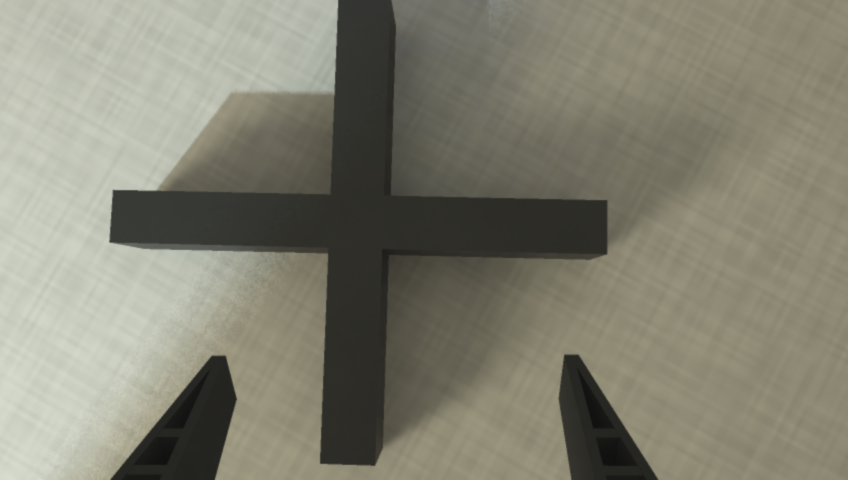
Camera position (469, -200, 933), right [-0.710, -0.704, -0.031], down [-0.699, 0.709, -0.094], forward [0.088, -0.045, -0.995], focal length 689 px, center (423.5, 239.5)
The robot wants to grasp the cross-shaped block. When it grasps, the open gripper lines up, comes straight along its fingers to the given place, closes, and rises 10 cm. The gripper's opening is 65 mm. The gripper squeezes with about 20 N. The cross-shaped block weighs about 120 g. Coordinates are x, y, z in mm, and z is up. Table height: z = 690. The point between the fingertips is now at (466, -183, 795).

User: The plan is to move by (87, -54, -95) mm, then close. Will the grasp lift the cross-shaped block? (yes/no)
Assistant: yes

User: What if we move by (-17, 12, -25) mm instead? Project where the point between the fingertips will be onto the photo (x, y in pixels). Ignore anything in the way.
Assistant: (418, 457)

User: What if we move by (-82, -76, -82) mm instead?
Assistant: (774, 363)

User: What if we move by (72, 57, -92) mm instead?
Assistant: (141, 317)
